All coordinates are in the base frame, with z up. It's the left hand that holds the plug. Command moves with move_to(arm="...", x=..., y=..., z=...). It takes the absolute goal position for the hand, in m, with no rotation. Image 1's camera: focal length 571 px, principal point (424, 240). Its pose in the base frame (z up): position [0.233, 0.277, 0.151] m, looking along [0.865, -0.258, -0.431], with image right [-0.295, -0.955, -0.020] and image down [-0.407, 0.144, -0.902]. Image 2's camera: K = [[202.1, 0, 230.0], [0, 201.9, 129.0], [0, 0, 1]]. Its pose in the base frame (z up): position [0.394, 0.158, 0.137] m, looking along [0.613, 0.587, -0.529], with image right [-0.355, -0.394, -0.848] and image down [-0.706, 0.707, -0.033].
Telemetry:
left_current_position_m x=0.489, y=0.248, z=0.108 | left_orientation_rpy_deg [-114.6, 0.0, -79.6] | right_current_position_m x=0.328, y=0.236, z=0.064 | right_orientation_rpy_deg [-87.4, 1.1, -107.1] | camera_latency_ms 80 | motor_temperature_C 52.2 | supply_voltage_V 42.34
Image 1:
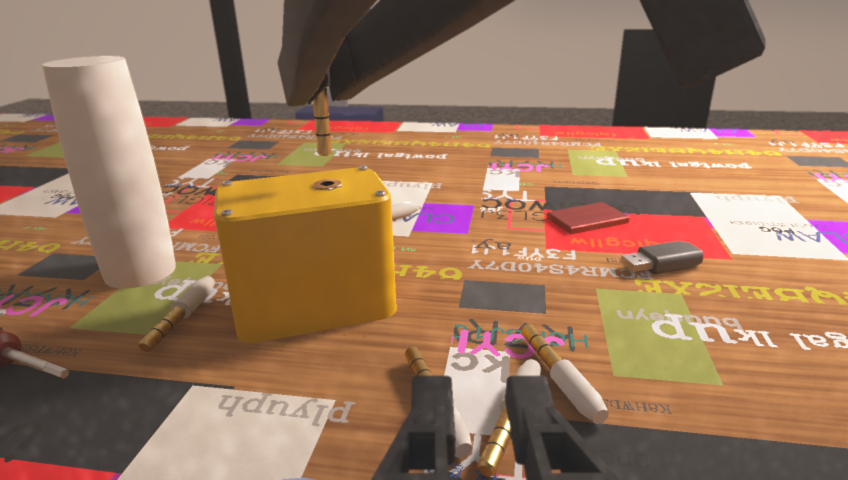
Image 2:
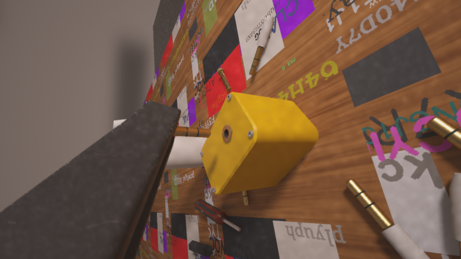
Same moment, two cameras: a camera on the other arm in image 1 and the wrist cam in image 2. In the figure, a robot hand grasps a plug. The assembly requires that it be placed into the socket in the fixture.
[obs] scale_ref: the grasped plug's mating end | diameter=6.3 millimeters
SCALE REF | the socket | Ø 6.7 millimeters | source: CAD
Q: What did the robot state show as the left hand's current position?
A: x=0.489, y=0.248, z=0.108
